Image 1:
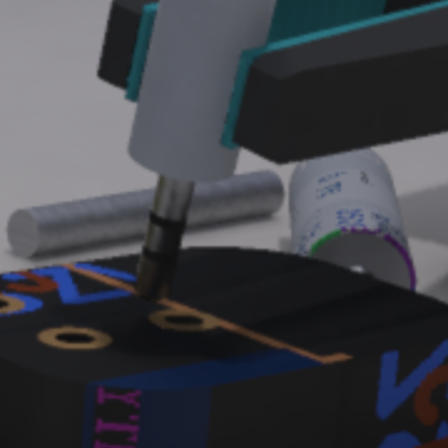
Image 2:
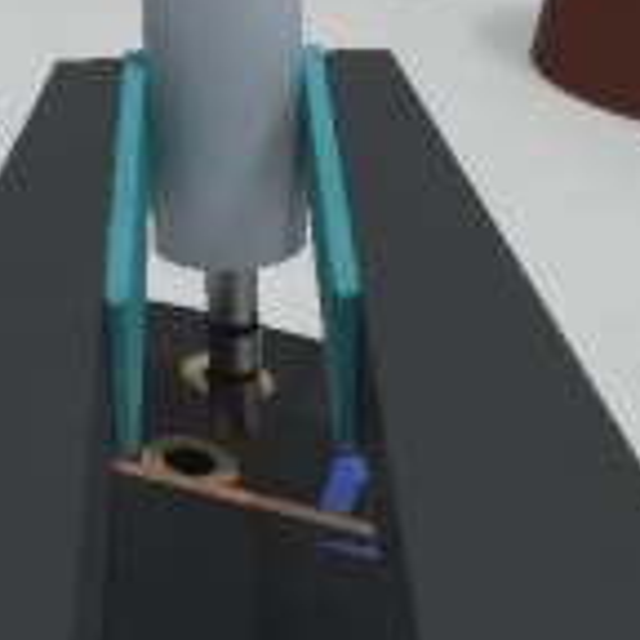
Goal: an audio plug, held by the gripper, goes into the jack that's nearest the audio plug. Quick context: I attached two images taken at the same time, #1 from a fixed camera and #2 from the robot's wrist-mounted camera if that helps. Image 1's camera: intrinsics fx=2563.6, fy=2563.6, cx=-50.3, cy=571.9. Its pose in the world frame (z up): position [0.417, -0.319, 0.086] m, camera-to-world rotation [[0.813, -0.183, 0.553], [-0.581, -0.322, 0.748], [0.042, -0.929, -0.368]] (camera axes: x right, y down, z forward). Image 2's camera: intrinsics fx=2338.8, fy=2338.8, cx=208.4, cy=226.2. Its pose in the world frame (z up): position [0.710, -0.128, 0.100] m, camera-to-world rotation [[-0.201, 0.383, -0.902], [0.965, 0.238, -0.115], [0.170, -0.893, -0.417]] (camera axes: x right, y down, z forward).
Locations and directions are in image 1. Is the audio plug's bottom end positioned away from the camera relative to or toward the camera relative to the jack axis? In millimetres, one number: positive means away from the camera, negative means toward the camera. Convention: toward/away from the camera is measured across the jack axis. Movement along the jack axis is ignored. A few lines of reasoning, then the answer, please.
Image 1: tip at (150, 295), jack at (184, 320)
Image 2: tip at (236, 430), jack at (189, 462)
Let g be the gap along the axis, d the offset away from image 1's camera, and s the offset to the right in image 1
s ≈ -3.3 mm
In image 1 it looks 2.1 mm out along the axis: 0.96 g + 0.27 d = 2.1
In image 2 it looks 2.7 mm across the axis (right is positive): 0.67 d - 0.74 s = 2.7
Solving: g = 2.1 mm, d = 0.4 mm
So: 0.4
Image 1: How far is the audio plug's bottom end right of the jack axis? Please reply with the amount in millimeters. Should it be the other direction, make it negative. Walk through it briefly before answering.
Tip at (150, 295), jack at (184, 320)
Gap along the axis ≈ 2.1 mm
Pushed straight in, it lands at (149, 316)
Its miss has a component of 35.2 px left
Scale that way ≈ 10.58 px/mm
Offset = 35.2 / 10.58 = 3.3 mm
So: -3.3
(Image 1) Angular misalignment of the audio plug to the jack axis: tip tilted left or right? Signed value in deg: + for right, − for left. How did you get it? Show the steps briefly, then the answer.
Tip at (150, 295)
20 mm back along its center line: (195, 98)
If it were straight, that would be at (165, 84)
The difference has a component of 30.4 px right
At about 11.0 px/mm, that's 30.4 / 11.0 = 2.8 mm
Its tail end leans asin(2.8 / 20) = 8° that way, so its tip points left
So: -8
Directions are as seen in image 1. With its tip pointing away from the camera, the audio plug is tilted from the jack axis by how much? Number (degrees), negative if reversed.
9
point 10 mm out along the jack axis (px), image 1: (192, 216)
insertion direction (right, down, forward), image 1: [-0.04, 0.93, 0.37]
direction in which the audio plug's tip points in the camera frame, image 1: [-0.16, 0.84, 0.52]
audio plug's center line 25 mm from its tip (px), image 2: (224, 83)
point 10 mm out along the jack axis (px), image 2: (215, 333)
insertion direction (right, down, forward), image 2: [-0.17, 0.89, 0.42]
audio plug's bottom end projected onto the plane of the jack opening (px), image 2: (231, 456)
